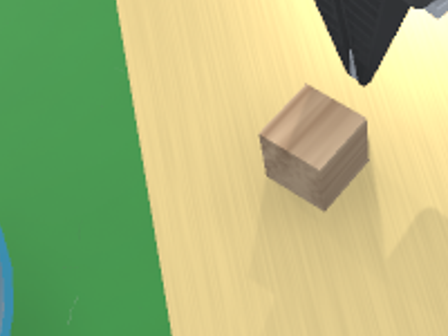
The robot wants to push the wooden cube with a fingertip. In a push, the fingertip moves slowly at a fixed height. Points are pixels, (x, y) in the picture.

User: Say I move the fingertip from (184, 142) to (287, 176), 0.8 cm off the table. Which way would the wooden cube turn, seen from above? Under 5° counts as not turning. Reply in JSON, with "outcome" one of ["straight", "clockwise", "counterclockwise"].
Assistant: {"outcome": "counterclockwise"}
